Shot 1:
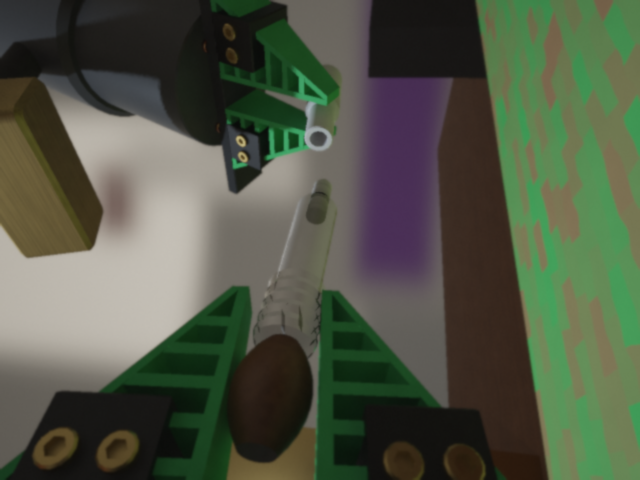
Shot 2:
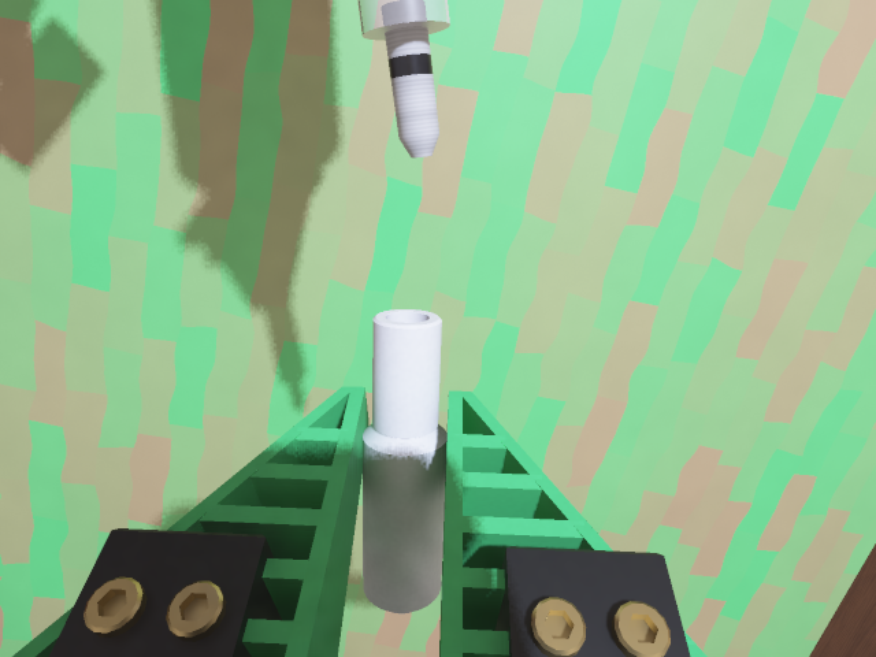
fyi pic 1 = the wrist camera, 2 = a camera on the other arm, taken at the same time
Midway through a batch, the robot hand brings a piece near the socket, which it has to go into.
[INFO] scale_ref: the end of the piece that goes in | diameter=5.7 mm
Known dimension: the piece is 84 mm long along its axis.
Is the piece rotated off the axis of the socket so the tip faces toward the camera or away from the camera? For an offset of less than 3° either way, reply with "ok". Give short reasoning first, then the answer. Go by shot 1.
If it were straight, the piece would be seen about 39° from end-on
It's seen about 31° from end-on
Its back end leans 39 - 31 = 8° toward the camera, so its tip points away from the camera
So: away
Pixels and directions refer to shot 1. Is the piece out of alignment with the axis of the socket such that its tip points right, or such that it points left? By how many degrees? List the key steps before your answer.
Tip at (324, 182)
50 mm back along its center line: (295, 296)
If it were straight, that would be at (309, 319)
The difference has a component of 16.7 px left
At about 4.45 px/mm, that's 16.7 / 4.45 = 3.8 mm
Its back end leans asin(3.8 / 50) = 4° that way, so its tip points right
So: 4° right
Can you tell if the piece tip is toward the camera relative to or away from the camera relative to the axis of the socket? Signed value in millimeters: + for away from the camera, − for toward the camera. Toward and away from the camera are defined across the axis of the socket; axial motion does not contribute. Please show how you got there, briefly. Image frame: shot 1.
Shot 1: tip at (324, 182), socket at (318, 139)
Shot 2: tip at (421, 156), socket at (407, 316)
Let g be the gap along the axis, d the offset away from shot 1's camera, and s the offset to the right in shot 1
s ≈ 3.5 mm
In shot 1 it looks 13.0 mm out along the axis: 0.55 g + 0.84 d - 0.02 s = 13.0
In shot 2 it looks 22.3 mm out along the axis: 0.97 g - 0.03 d + 0.25 s = 22.3
Solving: g = 22.1 mm, d = 1.1 mm
So: 1.1
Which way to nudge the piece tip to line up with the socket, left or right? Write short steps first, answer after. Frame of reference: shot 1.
Tip at (324, 182), socket at (318, 139)
Gap along the axis ≈ 22.2 mm
Pushed straight in, it lands at (328, 143)
Its miss has a component of 9.9 px right
Scale that way ≈ 2.84 px/mm
Offset = 9.9 / 2.84 = 3.5 mm
So: left
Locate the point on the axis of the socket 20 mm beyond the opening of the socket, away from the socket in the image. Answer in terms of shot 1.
(313, 174)
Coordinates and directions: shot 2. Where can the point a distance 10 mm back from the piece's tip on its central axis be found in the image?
(412, 78)
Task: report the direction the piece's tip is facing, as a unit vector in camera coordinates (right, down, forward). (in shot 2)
[0.12, 0.94, 0.33]
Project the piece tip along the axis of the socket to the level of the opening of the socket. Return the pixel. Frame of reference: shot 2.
(417, 311)
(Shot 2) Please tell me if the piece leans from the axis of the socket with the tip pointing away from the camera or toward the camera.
away
